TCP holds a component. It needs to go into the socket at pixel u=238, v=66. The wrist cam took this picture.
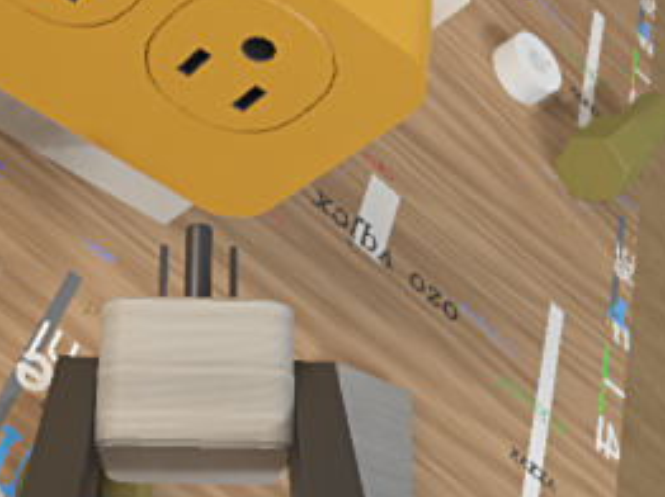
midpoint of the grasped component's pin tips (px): (199, 240)
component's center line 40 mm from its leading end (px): (193, 461)
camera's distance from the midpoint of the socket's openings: 18.9 cm
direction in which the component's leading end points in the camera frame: [0.02, -0.91, 0.41]
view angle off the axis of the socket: 45.0°
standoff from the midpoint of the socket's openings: 24 mm
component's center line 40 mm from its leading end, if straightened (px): (152, 440)
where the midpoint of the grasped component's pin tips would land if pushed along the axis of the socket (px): (222, 140)
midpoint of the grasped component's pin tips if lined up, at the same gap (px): (214, 169)
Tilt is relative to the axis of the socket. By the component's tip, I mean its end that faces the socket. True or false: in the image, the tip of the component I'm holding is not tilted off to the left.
False
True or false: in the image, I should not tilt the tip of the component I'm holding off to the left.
True
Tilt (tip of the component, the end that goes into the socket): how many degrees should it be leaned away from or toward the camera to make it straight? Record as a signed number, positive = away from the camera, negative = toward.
11.3°
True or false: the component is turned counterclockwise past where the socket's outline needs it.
True
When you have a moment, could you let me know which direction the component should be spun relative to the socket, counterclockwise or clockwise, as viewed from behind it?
Clockwise
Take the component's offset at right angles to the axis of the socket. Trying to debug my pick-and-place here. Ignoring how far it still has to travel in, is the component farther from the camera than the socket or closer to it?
Farther
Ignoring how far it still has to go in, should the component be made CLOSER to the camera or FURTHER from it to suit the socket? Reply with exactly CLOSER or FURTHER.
CLOSER
